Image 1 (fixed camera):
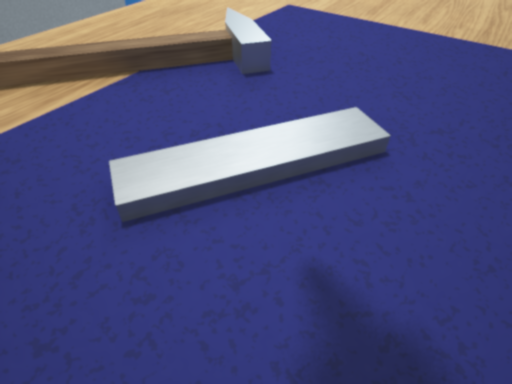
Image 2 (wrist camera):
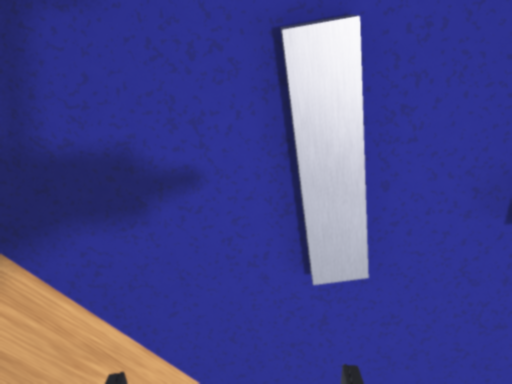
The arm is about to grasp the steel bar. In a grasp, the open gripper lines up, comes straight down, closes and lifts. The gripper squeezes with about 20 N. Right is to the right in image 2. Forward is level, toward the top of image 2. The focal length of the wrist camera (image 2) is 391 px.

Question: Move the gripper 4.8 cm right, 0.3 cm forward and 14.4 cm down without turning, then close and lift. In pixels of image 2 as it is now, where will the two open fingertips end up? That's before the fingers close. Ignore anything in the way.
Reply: (270, 165) and (373, 161)

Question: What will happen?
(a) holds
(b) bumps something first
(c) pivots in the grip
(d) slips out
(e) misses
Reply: a

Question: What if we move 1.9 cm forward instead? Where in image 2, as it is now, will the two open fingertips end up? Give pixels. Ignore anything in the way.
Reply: (116, 333) and (348, 325)

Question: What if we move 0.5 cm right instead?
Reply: (144, 380) and (358, 373)
